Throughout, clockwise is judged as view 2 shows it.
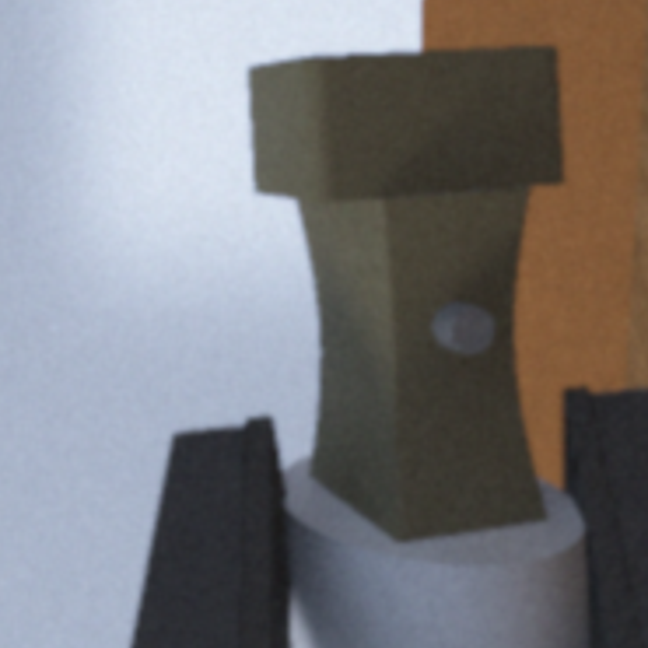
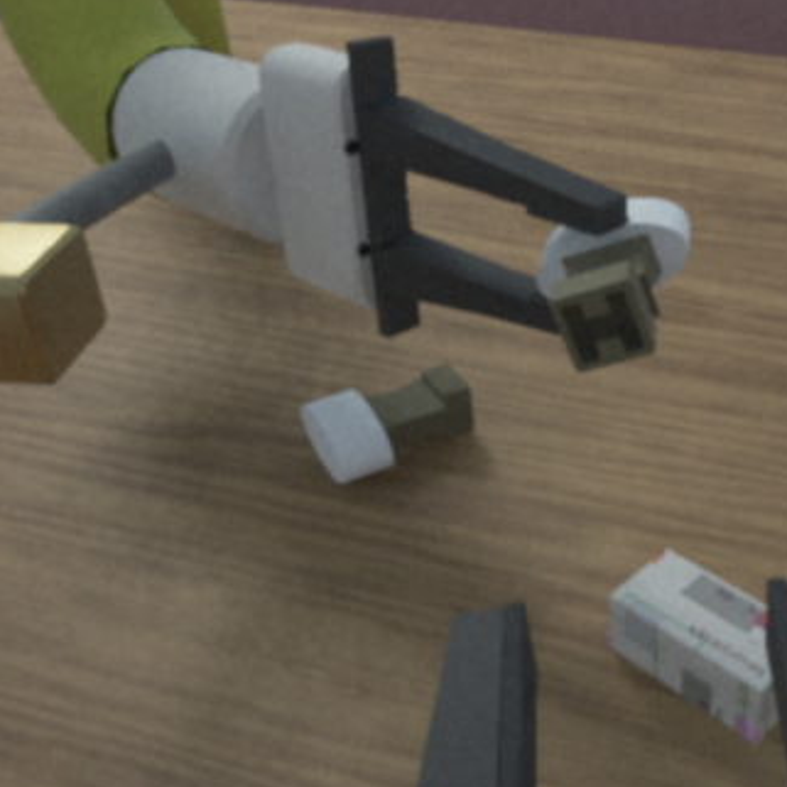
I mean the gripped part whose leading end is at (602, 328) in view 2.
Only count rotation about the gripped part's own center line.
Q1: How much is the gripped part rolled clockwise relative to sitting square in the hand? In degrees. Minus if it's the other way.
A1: -18.7

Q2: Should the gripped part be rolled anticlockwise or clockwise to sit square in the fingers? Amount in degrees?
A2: Clockwise, 18.7°
